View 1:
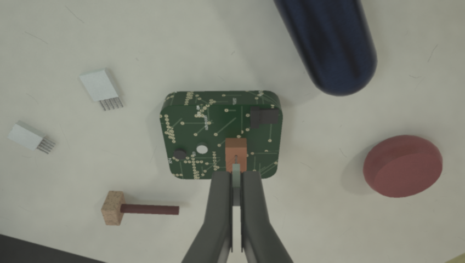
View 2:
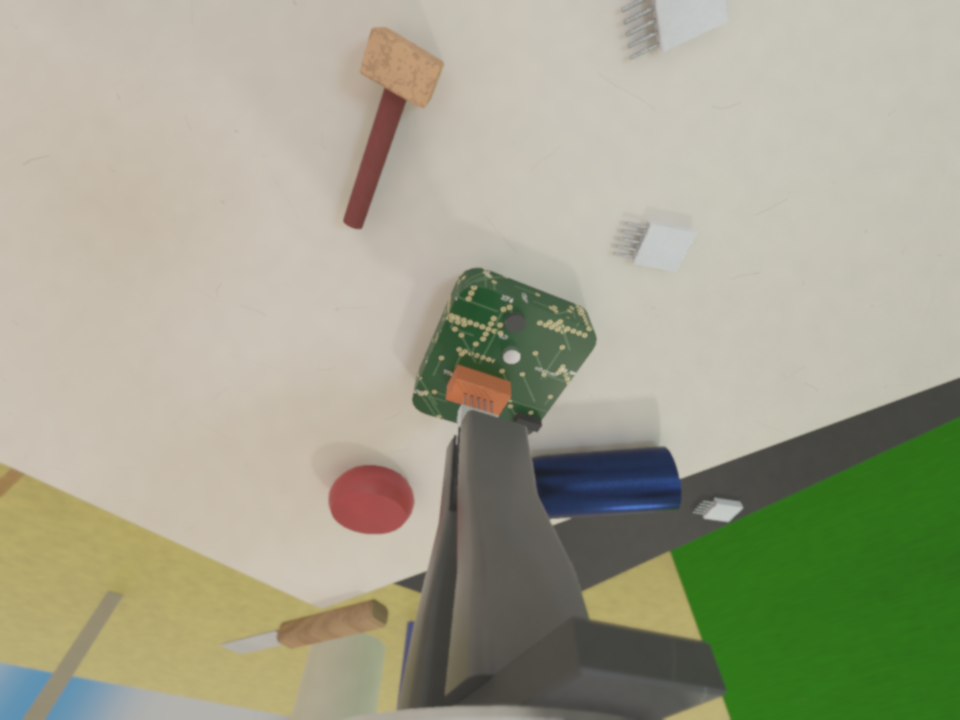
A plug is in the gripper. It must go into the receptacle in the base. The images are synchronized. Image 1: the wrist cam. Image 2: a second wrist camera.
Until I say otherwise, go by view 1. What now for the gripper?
It's lined up and straight, so push it straight in.

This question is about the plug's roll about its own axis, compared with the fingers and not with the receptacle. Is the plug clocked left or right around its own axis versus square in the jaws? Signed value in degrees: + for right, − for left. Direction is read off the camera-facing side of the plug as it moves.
0.0
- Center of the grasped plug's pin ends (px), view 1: (236, 163)
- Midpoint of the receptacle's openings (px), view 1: (236, 163)
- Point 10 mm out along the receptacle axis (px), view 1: (236, 177)
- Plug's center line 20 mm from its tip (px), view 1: (236, 193)
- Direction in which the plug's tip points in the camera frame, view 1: [0.00, -0.61, 0.79]
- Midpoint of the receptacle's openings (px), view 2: (478, 398)
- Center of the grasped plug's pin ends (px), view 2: (478, 398)
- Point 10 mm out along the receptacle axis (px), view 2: (478, 418)
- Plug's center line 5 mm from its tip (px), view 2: (478, 408)
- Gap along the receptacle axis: 0.1 mm
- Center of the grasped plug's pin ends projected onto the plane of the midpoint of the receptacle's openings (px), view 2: (478, 398)
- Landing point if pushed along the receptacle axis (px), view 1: (236, 163)
